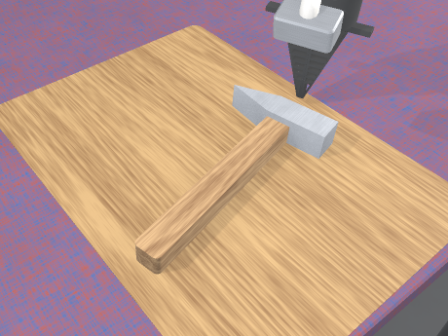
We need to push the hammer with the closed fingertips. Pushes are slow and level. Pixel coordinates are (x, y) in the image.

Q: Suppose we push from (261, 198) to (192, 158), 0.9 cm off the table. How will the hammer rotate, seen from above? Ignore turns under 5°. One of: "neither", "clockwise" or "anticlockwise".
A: clockwise

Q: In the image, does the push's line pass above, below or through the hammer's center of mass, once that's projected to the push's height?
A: Below it

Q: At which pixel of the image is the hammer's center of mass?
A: (281, 127)

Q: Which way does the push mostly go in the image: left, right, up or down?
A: left
